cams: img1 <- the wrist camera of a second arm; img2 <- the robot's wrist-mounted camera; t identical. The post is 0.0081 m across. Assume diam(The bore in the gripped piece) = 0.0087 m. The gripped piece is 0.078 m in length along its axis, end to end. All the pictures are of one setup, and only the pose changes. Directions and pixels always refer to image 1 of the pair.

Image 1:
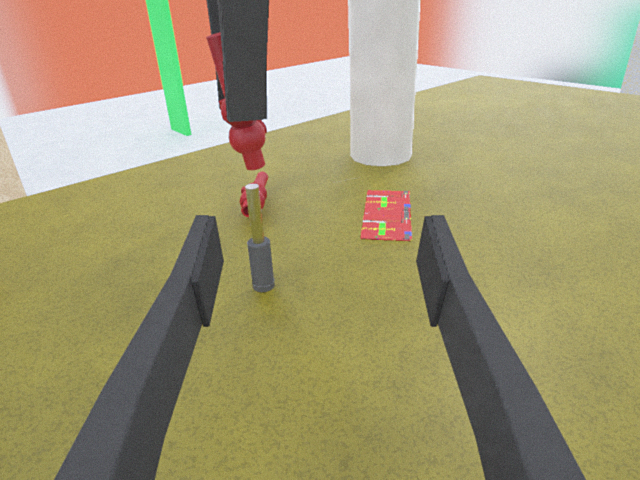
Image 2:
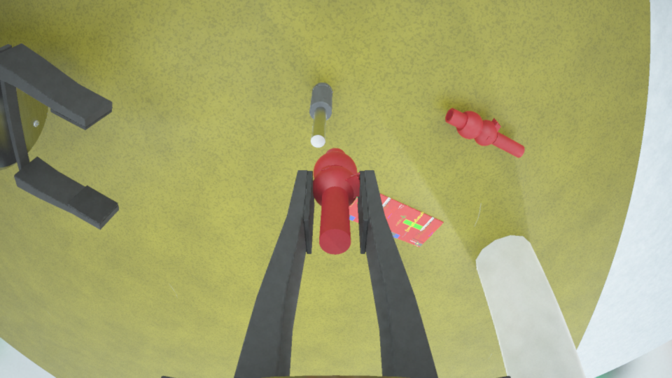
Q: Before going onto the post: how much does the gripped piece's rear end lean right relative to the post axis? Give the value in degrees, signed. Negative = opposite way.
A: -10
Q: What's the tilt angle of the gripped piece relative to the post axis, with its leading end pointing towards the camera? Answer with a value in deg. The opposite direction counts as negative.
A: -2
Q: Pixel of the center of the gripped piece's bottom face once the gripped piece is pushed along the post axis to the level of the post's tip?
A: (257, 179)

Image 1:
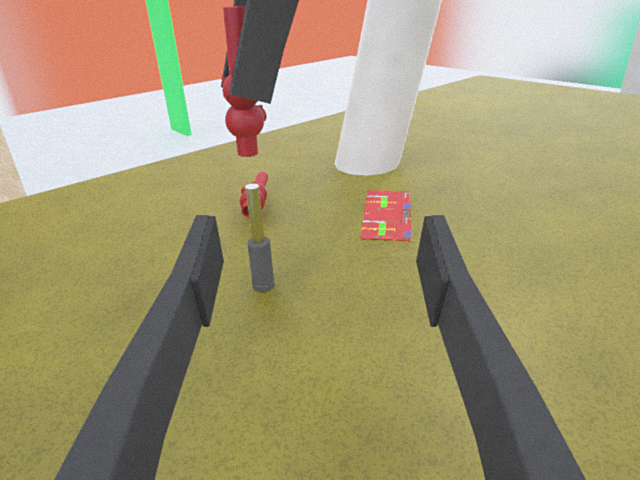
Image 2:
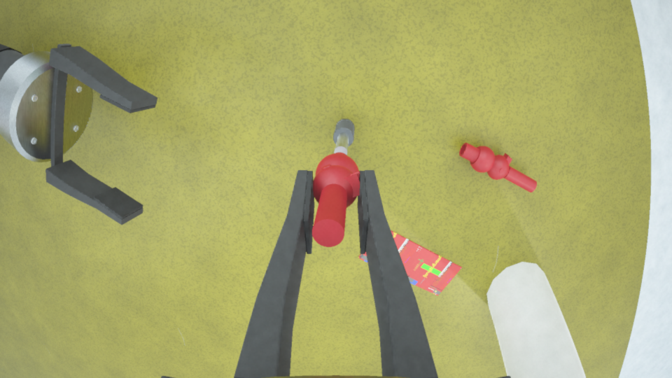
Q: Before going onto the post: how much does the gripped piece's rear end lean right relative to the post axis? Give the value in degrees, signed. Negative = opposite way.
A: 1
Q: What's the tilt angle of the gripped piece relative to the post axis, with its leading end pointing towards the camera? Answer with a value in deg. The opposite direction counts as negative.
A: 0
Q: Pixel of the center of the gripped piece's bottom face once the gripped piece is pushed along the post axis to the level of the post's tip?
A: (251, 186)

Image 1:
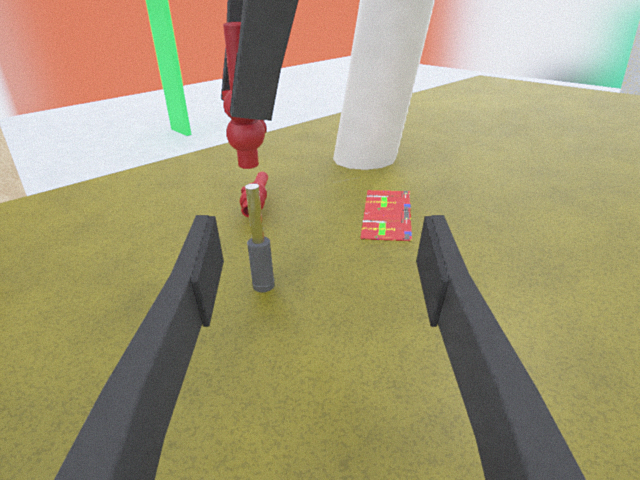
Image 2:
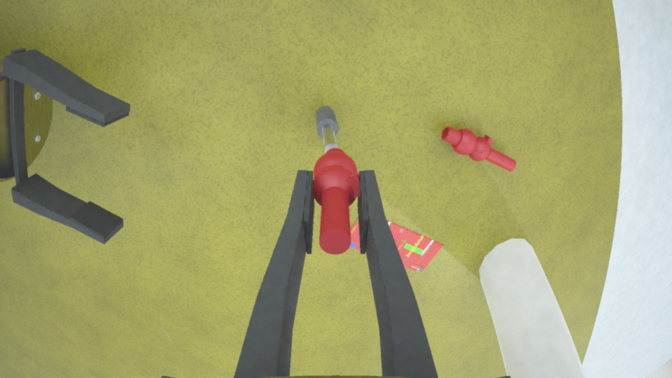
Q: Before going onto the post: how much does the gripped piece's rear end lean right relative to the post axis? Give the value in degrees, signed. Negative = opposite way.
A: 1
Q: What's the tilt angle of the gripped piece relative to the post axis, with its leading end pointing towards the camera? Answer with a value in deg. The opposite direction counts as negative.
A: -4
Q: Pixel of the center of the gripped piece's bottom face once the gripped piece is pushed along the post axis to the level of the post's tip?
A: (251, 185)

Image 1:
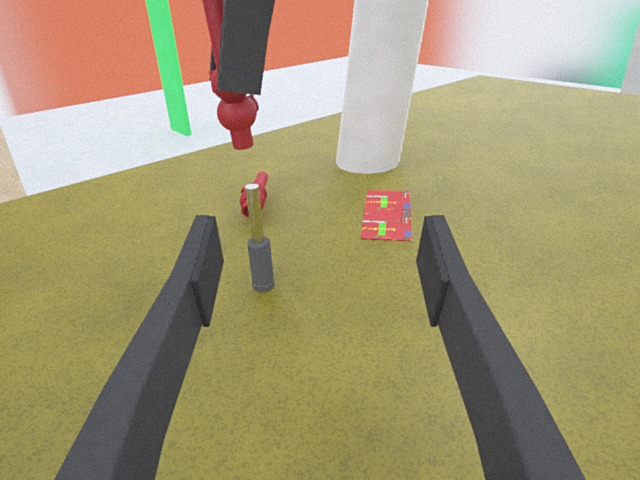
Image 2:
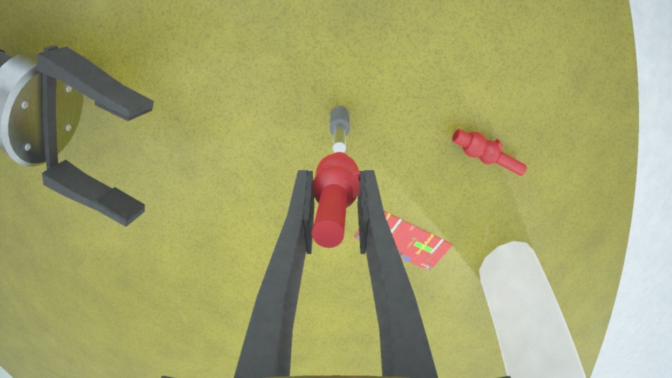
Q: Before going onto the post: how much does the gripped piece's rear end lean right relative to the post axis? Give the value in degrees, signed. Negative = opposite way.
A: -4
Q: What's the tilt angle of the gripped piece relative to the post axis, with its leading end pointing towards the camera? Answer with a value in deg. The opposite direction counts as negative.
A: -4
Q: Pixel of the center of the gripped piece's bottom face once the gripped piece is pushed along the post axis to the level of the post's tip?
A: (248, 186)

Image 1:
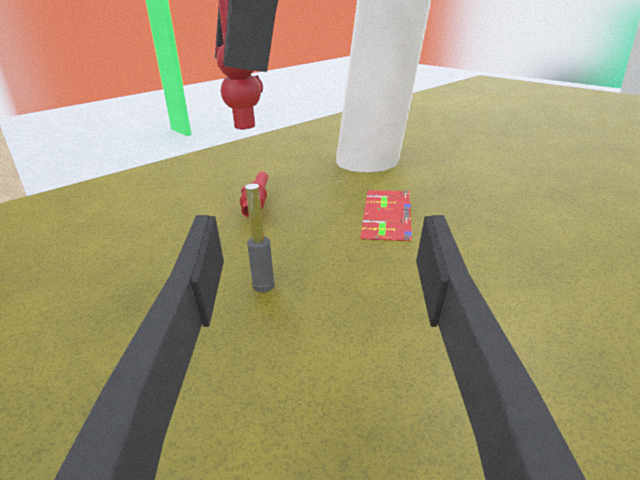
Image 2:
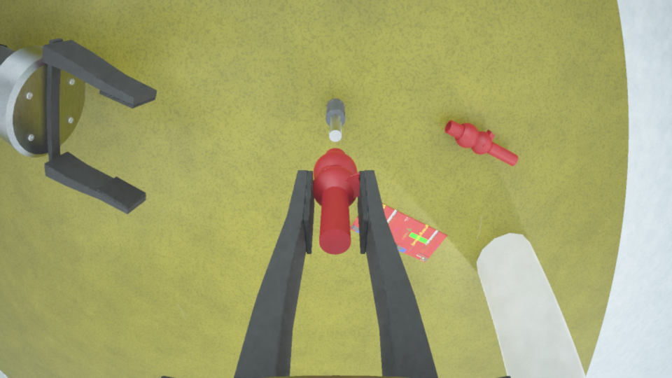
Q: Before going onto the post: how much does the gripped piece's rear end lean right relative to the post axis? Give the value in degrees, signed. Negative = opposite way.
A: 0
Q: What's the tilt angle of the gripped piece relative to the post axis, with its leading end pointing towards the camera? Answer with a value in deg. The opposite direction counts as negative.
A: 0
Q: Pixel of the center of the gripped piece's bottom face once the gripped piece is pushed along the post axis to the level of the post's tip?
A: (252, 186)
